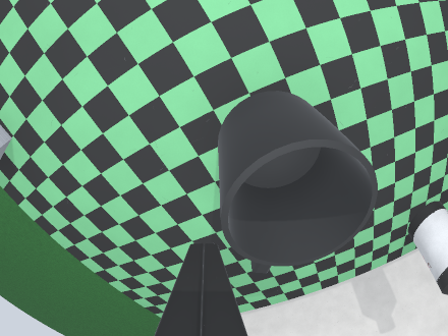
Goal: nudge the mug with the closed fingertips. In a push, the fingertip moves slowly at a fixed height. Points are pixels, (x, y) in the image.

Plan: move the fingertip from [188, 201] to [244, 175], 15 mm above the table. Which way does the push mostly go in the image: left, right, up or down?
right

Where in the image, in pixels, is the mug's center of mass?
[280, 174]

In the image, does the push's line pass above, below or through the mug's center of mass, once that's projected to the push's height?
Through it

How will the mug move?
It slides along with almost no turn.
